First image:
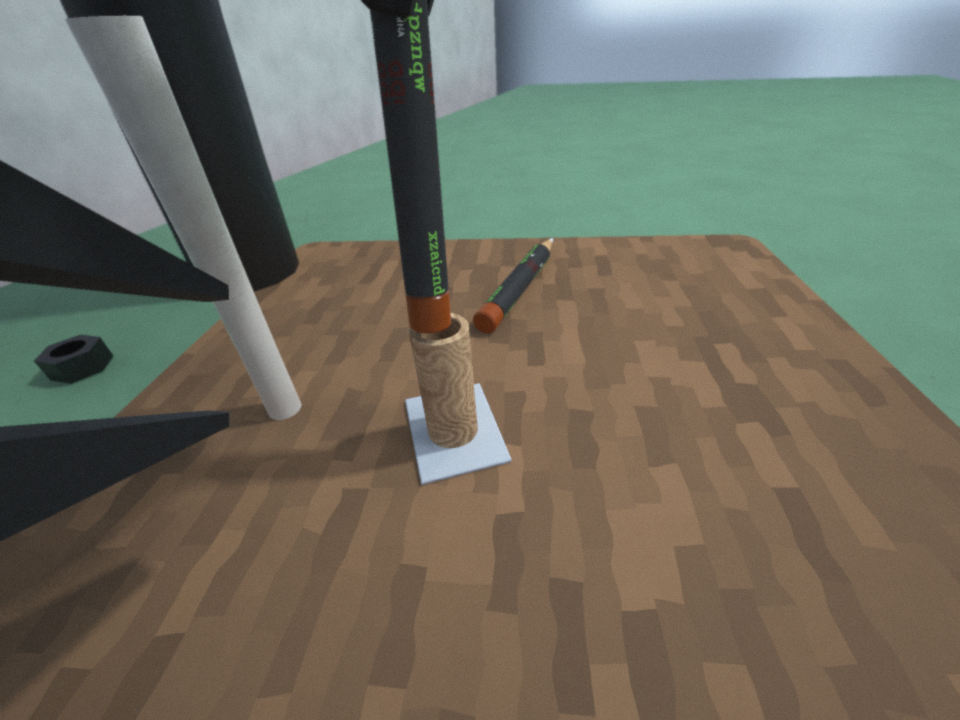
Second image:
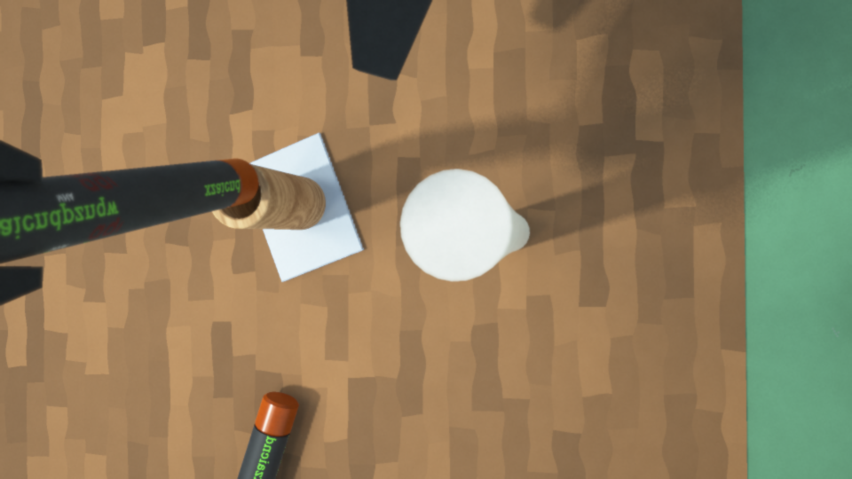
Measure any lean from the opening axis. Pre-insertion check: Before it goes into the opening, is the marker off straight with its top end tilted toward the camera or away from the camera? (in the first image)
Its top end is tilted 9° away from the camera.

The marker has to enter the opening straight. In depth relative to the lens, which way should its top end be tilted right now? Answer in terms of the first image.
Toward the lens

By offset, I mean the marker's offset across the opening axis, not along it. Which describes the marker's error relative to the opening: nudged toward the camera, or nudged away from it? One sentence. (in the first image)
It's nudged toward the camera.

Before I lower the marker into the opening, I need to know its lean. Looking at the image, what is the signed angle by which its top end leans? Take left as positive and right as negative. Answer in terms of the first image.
-3°

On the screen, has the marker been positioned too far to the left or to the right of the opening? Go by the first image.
It has been positioned too far to the left.

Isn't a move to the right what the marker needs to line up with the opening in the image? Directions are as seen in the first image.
Yes
